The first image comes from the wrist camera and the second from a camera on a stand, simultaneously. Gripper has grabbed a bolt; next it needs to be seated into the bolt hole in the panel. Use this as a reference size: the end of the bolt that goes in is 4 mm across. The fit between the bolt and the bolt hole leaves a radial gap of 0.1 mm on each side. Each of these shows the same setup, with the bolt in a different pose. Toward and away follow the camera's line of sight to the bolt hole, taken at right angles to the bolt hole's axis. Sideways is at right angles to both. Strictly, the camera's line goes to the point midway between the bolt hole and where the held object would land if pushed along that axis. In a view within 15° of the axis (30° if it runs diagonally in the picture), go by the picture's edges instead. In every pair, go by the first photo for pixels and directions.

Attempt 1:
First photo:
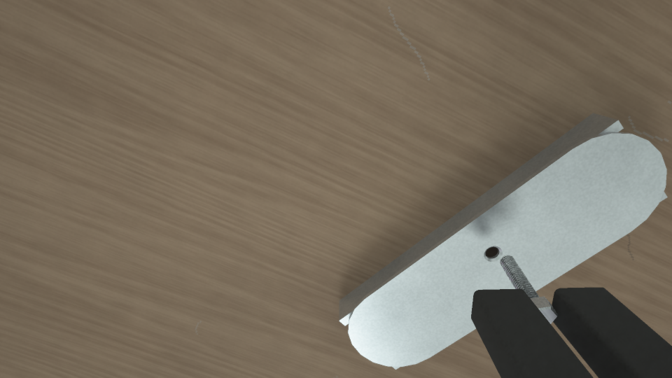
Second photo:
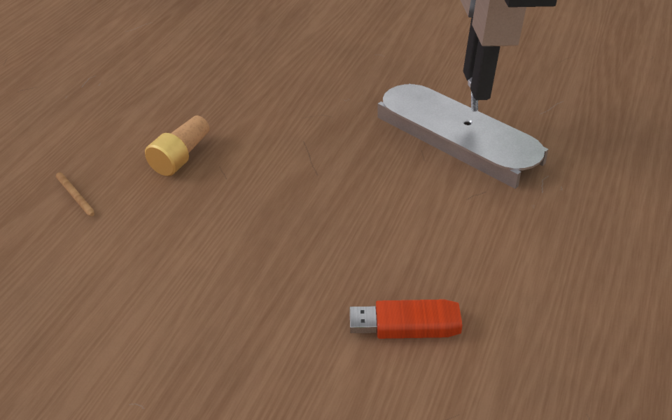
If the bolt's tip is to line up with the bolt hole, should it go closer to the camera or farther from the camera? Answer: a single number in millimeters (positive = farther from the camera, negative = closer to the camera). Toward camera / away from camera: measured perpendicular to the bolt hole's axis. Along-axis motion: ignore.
3
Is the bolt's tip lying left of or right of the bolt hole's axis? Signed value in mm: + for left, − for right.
-2
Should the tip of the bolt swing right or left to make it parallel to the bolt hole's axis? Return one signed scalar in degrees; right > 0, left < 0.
-4

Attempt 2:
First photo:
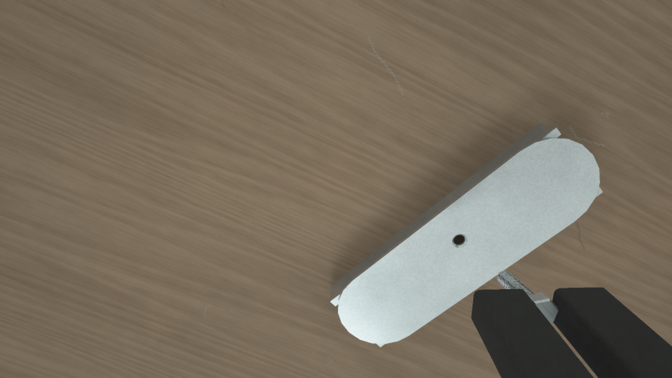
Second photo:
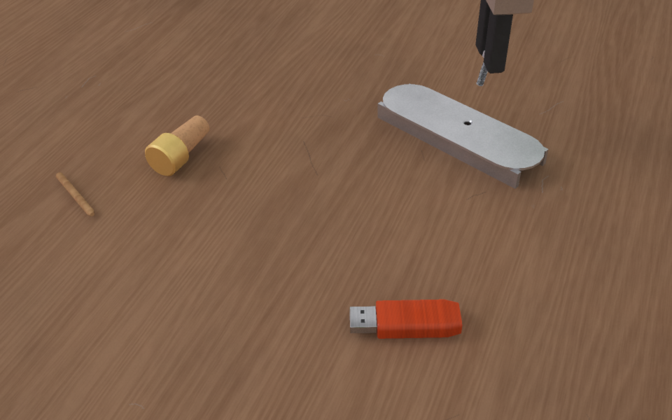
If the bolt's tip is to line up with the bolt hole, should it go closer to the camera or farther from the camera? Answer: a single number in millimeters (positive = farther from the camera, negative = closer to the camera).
1
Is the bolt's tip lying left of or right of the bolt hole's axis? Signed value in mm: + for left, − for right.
-5
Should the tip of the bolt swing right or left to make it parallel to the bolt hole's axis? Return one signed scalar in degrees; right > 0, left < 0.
6

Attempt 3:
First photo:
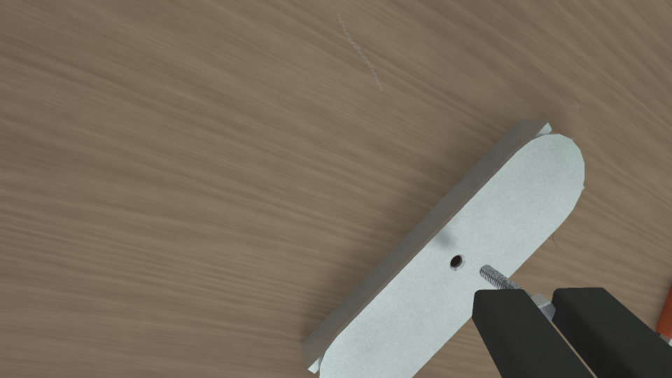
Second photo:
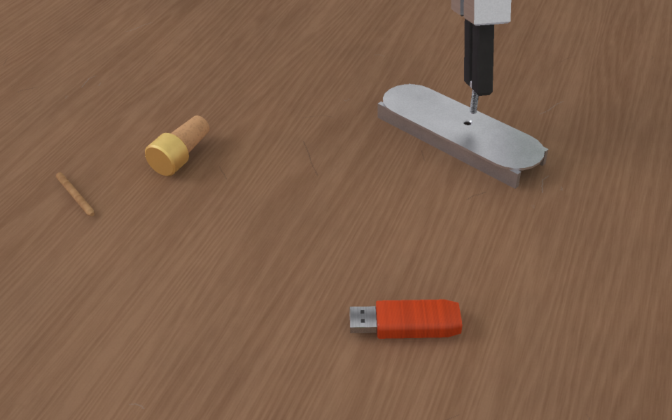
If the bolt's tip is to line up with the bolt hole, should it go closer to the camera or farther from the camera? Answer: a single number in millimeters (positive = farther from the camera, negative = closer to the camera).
-1
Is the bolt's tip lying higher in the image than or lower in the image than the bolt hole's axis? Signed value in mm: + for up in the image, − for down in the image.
3
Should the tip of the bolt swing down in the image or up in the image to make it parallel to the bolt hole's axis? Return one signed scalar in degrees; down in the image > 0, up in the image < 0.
0

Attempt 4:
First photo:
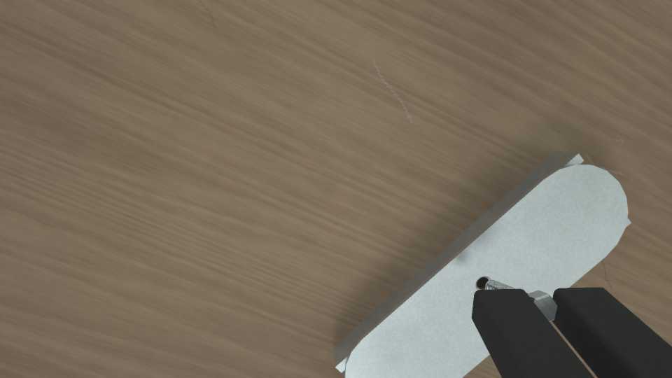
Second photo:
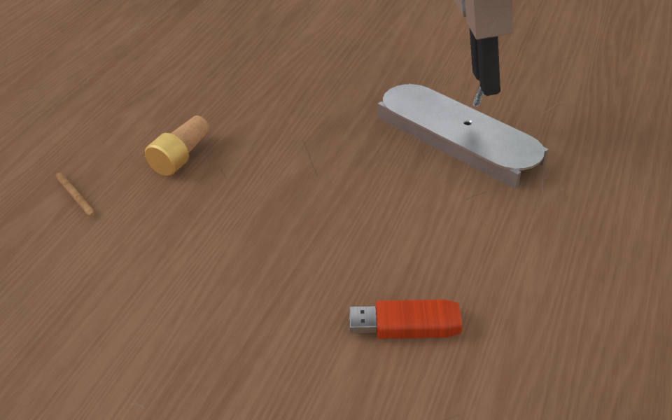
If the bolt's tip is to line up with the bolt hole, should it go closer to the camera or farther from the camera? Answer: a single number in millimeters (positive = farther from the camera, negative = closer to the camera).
5
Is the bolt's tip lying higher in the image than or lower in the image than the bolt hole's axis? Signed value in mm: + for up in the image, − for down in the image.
1
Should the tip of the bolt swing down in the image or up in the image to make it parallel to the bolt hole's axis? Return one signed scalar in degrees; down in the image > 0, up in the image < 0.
-13
